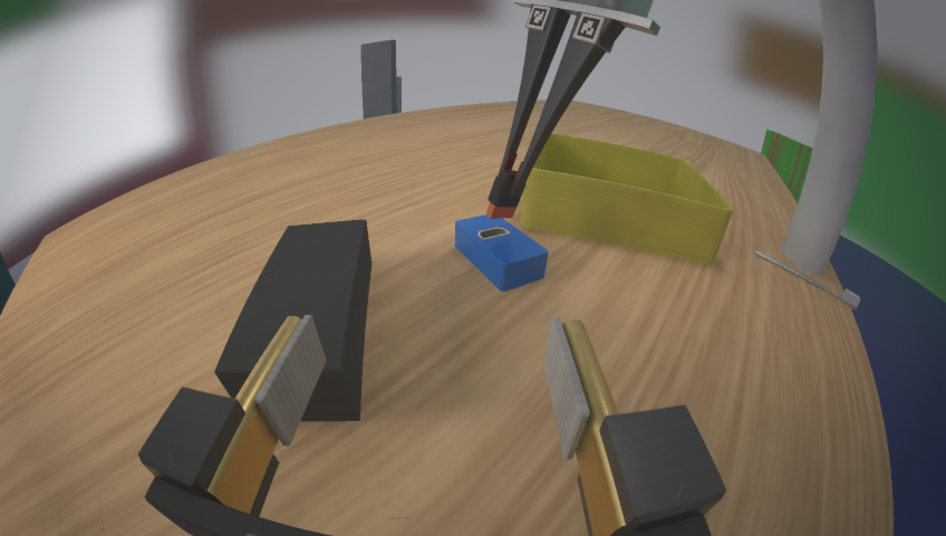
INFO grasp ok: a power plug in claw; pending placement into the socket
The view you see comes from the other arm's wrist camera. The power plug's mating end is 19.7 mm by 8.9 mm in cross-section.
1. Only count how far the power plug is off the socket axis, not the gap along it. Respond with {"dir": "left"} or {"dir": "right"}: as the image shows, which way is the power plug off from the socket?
{"dir": "right"}
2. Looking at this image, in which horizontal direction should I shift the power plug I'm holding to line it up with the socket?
To the left.
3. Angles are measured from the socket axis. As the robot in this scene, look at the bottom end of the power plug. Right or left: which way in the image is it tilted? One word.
left
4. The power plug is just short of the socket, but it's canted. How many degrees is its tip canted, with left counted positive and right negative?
+15.2°
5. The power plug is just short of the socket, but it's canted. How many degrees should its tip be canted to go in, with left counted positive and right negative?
-15.2°
